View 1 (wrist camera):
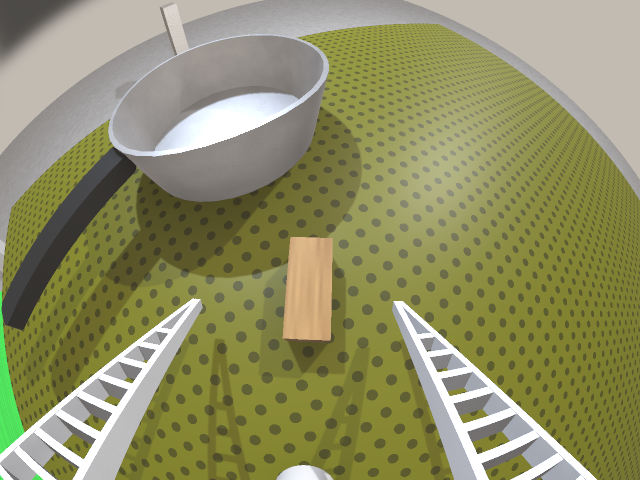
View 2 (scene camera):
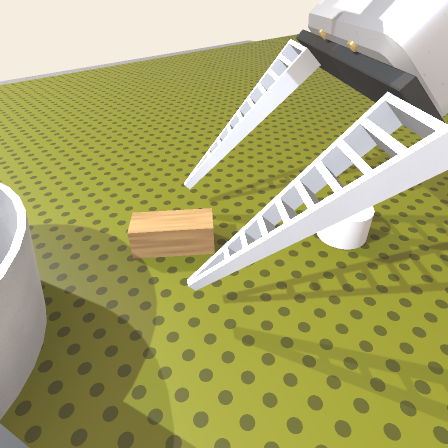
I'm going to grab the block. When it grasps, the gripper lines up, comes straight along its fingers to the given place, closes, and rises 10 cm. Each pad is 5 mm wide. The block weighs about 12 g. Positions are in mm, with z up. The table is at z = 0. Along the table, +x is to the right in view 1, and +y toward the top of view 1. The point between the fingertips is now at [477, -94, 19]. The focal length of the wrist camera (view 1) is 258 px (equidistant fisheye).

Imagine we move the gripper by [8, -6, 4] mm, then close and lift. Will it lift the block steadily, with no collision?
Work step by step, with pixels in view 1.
Open fingertips: [211, 315] and [411, 315]
Their height above the table: 23 mm
Way in: clear.
Between the pads: nothing. They close 3 mm short of it.
Answer: No.

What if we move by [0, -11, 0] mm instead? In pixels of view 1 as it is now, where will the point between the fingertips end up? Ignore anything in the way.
[294, 332]

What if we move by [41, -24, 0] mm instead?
[386, 358]

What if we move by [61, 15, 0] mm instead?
[420, 275]

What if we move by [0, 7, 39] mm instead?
[285, 261]
